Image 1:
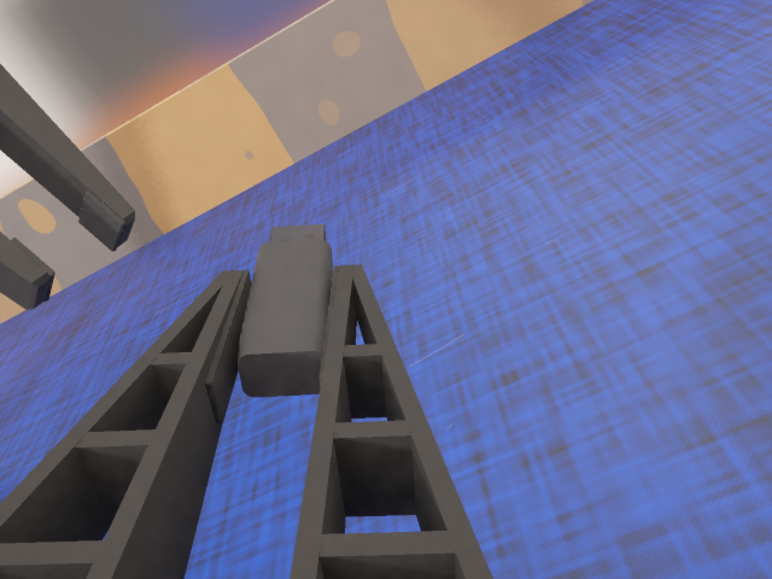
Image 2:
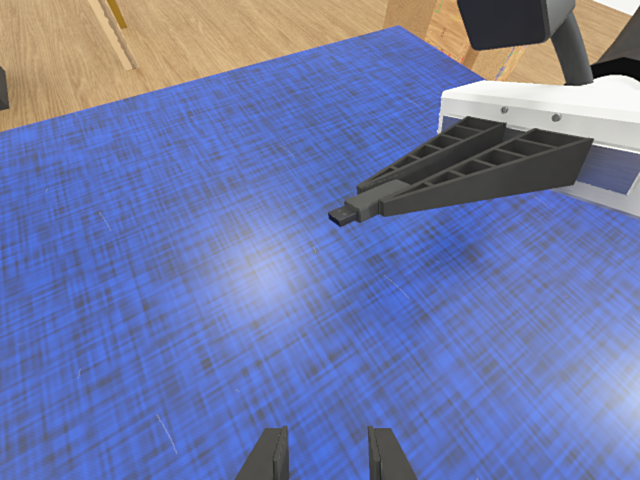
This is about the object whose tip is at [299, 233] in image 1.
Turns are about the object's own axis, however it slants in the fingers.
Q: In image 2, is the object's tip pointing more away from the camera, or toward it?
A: toward
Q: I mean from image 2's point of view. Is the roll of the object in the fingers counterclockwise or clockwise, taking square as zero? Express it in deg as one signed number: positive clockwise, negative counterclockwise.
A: -2
